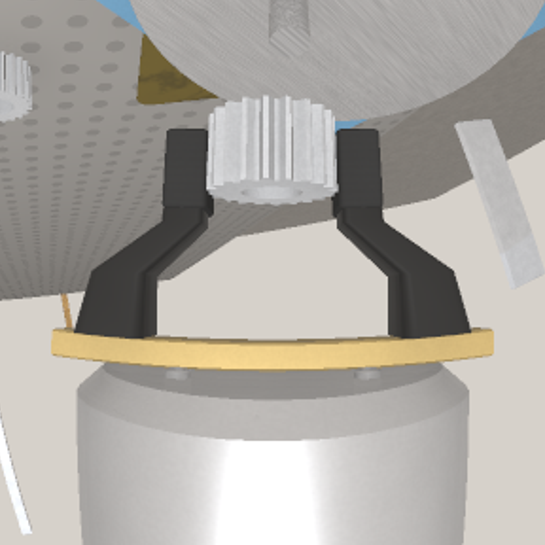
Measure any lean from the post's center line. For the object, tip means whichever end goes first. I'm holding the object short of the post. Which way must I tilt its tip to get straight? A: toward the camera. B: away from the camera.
B
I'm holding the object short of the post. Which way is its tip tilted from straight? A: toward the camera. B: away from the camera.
A
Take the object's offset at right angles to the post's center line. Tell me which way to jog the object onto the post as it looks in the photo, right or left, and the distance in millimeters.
Right, 4 millimeters
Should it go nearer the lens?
Yes
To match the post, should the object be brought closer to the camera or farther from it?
Closer
